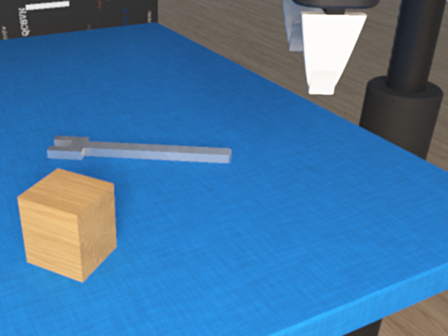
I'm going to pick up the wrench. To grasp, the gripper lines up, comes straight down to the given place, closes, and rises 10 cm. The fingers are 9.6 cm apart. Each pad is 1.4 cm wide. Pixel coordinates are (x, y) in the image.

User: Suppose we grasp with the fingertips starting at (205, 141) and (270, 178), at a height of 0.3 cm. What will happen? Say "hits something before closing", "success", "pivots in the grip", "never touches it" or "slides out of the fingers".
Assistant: slides out of the fingers
